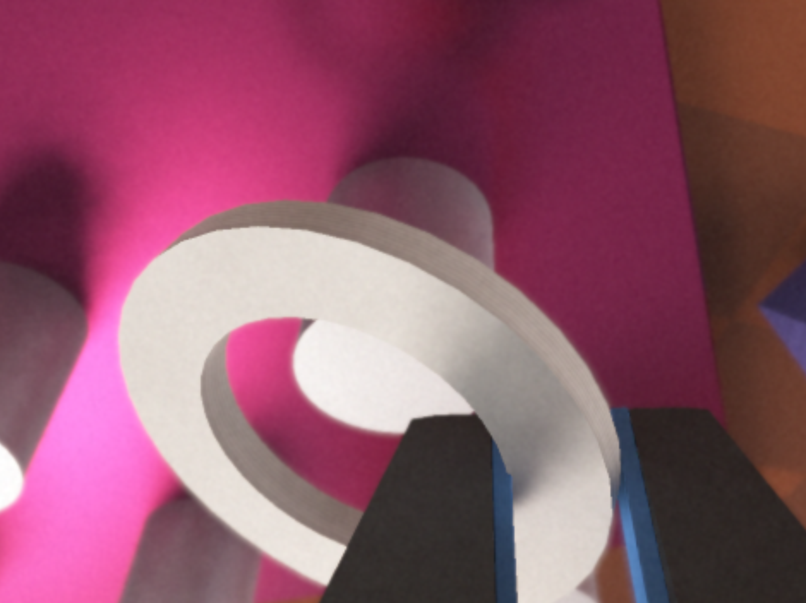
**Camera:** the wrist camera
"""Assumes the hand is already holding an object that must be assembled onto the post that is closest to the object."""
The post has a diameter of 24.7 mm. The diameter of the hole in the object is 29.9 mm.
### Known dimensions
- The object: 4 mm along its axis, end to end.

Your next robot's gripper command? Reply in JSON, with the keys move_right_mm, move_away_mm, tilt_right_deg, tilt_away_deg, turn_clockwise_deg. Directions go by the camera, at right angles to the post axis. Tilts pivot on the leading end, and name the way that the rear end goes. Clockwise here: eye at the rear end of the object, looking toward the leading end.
{"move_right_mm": 2.5, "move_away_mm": 15.6, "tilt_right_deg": 20, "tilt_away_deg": 3, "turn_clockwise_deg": 0}

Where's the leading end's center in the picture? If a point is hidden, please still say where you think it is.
(368, 415)

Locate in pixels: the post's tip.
(396, 370)

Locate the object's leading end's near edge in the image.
(387, 214)

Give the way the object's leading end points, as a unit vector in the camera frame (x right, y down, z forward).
[0.32, -0.52, 0.79]

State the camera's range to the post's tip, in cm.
10.5 cm

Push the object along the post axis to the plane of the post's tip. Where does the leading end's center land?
(382, 276)

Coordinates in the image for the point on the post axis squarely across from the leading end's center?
(385, 509)
